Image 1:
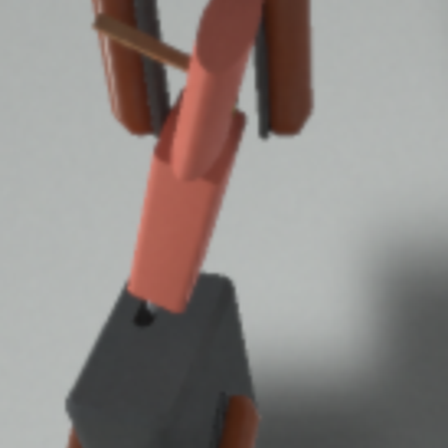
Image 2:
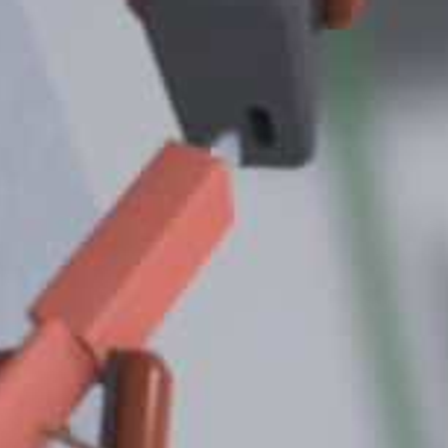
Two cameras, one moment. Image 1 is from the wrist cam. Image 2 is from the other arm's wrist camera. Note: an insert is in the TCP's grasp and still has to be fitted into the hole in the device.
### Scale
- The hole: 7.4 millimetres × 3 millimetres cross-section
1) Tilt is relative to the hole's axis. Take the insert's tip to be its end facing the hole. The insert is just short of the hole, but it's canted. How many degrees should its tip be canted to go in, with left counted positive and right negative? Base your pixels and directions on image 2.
+25.5°
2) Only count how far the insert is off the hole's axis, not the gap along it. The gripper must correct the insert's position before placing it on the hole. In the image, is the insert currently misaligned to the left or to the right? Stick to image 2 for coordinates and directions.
To the left
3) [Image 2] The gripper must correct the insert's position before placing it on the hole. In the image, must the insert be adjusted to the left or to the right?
To the right
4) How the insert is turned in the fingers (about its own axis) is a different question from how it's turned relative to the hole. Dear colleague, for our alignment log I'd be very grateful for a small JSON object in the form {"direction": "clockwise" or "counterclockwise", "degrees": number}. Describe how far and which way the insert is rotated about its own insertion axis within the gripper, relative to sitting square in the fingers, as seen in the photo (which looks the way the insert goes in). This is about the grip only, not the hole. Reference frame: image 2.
{"direction": "clockwise", "degrees": 13.1}
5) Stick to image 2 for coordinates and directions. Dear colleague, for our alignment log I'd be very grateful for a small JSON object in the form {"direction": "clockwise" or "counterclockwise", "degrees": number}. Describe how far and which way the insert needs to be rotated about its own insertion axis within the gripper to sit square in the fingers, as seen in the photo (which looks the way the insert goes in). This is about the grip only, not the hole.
{"direction": "counterclockwise", "degrees": 13.1}
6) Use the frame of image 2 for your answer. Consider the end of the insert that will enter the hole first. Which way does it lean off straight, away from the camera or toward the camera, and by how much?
Away from the camera, 5.3°
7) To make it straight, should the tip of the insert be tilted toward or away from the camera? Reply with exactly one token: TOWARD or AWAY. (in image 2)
TOWARD
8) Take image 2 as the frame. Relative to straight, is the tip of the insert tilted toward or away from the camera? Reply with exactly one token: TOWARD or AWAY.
AWAY
